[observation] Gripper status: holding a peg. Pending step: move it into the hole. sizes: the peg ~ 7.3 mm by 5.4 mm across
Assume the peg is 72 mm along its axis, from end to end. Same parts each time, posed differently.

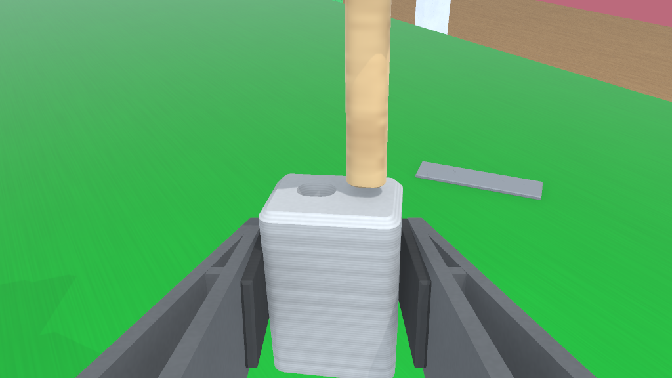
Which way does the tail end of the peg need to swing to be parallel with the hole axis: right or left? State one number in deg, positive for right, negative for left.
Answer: 0

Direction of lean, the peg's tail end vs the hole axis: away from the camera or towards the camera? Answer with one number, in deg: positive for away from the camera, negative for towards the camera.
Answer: 0
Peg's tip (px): (366, 182)

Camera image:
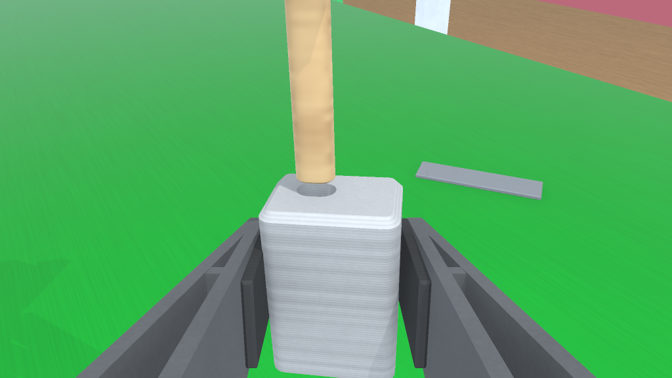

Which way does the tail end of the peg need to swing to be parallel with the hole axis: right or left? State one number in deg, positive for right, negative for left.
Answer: 0

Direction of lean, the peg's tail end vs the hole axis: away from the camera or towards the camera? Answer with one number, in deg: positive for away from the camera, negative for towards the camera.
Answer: 0
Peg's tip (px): (315, 178)

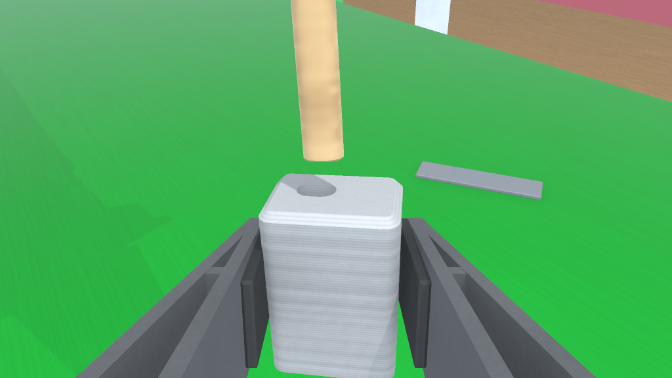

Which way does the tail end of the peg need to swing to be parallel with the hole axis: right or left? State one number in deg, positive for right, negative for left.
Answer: +2

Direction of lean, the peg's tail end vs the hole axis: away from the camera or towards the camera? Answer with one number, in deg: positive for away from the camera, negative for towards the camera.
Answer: +6
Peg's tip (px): (323, 158)

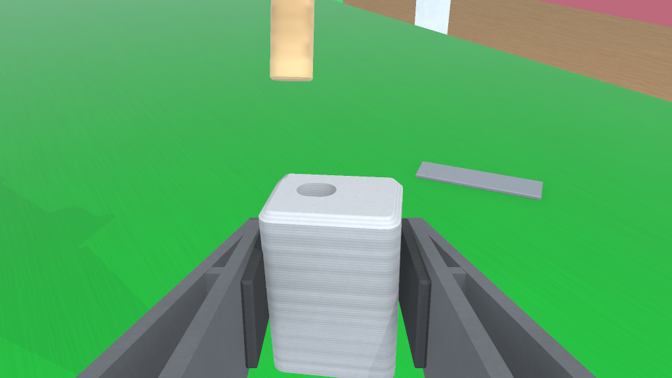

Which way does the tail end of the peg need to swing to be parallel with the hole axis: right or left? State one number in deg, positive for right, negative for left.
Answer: -4

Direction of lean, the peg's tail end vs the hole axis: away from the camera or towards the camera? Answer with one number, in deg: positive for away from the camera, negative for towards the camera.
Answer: +18
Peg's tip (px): (291, 80)
